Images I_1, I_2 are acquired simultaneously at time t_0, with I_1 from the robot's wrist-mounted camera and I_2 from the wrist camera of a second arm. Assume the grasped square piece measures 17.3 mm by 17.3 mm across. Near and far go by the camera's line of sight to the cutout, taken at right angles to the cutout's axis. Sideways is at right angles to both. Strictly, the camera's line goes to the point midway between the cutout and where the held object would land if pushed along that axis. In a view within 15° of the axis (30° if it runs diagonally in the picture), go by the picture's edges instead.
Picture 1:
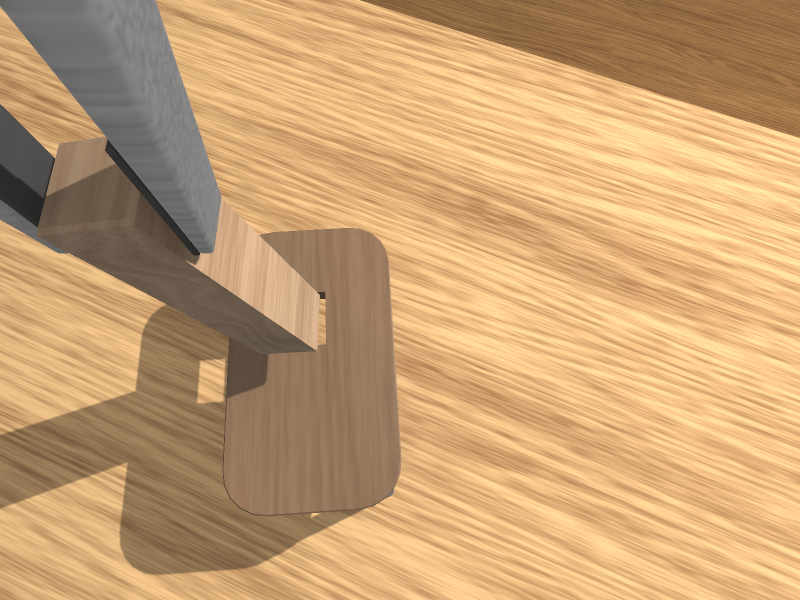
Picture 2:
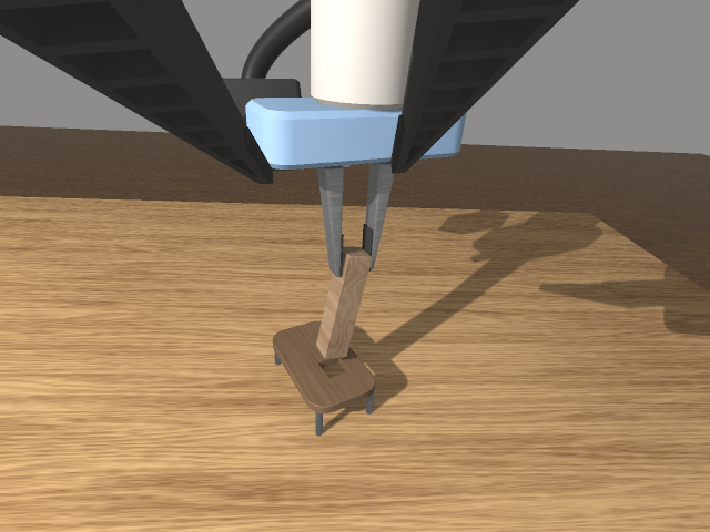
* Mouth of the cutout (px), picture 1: (297, 319)
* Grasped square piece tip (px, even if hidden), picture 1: (292, 325)
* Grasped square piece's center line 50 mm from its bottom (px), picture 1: (200, 258)
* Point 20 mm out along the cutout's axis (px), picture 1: (285, 296)
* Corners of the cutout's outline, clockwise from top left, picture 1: (270, 295), (325, 291), (326, 344), (269, 347)
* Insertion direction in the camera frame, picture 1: [0.00, 0.35, 0.94]
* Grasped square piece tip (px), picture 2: (330, 351)
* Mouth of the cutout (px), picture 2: (334, 366)
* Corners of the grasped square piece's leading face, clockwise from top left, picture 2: (317, 346), (336, 344), (344, 357), (325, 359)
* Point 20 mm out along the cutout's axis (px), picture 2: (334, 345)
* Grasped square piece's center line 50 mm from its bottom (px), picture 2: (345, 292)
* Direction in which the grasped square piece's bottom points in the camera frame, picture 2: [-0.22, 0.90, 0.37]
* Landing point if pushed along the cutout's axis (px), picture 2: (330, 362)
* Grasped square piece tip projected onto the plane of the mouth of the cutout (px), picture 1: (298, 335)
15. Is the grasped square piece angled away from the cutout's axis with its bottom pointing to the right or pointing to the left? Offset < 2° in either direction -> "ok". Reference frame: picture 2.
Left
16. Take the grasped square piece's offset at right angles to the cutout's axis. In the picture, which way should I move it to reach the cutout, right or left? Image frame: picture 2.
right
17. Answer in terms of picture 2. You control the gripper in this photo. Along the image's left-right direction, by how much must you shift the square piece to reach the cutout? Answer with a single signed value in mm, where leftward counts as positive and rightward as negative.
-2.7 mm
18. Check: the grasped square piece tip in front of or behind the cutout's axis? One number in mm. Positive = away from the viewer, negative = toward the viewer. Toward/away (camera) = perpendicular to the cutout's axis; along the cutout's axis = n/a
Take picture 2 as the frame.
4.6
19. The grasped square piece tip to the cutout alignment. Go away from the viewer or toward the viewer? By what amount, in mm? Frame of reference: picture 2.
Toward, 4.6 mm
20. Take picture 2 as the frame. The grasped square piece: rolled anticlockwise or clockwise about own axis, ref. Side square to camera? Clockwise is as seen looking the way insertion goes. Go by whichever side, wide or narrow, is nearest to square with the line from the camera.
Anticlockwise
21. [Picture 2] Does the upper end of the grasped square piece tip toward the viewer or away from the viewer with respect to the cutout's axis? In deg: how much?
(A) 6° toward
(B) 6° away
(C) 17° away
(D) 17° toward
B
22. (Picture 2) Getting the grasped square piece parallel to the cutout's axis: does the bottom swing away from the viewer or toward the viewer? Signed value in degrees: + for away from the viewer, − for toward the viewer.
6
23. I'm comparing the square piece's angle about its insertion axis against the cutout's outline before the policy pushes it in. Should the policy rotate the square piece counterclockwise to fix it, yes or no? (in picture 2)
Yes.
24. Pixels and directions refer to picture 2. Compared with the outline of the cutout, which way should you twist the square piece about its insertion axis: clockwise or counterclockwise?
Twist it counterclockwise.
